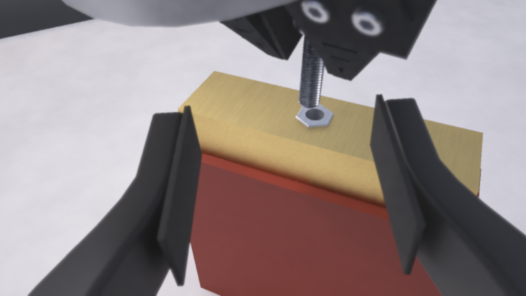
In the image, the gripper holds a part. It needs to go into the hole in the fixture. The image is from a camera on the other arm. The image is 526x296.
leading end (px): (309, 101)
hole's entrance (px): (314, 114)
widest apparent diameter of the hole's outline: 19 px
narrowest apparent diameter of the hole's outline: 12 px
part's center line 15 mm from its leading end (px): (313, 60)
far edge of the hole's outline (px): (315, 108)
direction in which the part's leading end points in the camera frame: [-0.02, 0.67, 0.74]
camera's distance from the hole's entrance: 16.8 cm
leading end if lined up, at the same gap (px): (318, 40)

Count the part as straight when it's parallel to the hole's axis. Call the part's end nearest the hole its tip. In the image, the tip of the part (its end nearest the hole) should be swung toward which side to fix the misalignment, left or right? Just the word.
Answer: right

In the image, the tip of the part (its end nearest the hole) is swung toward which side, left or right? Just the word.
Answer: left

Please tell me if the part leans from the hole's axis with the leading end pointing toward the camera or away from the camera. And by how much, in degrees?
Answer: away, 9 deg

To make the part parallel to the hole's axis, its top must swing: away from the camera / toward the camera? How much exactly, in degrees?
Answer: away, 9 deg

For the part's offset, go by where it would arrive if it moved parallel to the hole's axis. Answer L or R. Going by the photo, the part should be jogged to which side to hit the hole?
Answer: R

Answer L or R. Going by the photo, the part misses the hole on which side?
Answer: L

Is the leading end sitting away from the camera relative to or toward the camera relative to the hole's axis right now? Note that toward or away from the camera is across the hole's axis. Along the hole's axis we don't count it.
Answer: toward

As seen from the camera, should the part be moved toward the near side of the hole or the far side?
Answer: far
